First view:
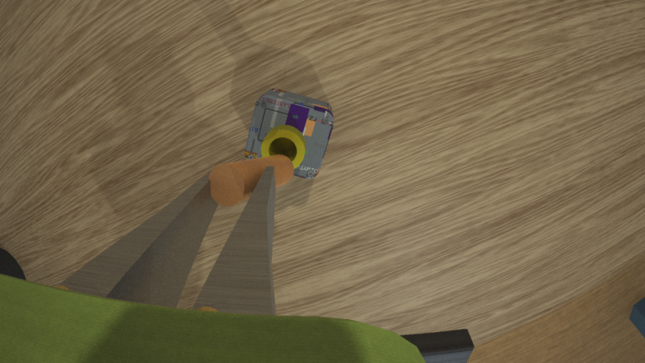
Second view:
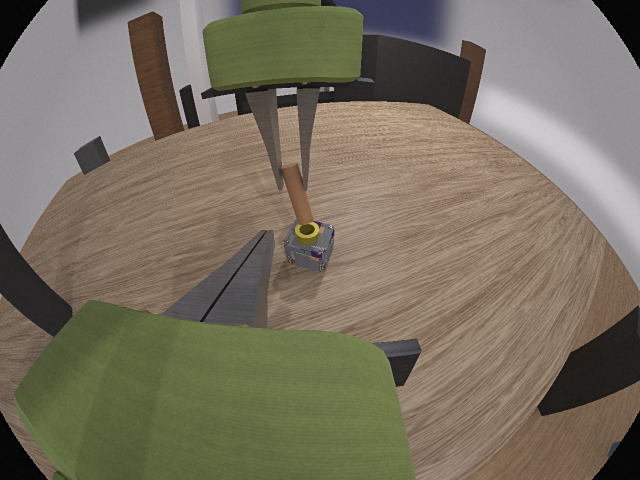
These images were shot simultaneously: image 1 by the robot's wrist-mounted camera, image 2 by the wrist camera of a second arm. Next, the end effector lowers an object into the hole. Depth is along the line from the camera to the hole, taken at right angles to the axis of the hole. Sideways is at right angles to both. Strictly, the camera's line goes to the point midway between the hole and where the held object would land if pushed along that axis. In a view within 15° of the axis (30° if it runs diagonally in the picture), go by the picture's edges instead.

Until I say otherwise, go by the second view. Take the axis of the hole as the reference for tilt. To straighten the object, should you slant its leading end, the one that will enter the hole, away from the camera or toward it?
away
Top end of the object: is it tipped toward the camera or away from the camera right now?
away
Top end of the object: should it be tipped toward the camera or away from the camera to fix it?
toward
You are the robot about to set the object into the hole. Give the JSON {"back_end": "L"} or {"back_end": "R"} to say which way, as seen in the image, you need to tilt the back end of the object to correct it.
{"back_end": "R"}
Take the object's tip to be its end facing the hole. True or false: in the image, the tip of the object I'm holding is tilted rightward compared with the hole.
True
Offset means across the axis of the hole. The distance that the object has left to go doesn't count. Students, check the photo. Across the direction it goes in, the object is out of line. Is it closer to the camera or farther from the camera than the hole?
Closer
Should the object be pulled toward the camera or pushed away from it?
pushed
